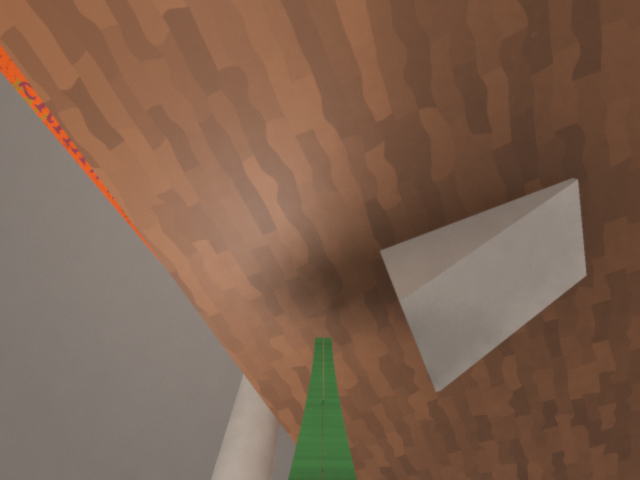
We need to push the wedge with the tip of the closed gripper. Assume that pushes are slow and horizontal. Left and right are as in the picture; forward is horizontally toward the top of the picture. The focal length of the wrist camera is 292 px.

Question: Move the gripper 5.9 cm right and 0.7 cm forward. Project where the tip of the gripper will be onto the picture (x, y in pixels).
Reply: [442, 331]

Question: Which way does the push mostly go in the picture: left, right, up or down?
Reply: right

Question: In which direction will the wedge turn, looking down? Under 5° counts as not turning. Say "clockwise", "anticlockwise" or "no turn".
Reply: anticlockwise

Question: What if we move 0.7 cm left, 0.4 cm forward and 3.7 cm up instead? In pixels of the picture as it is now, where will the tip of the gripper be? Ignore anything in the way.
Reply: [303, 401]

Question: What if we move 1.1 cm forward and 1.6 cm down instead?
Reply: [323, 303]
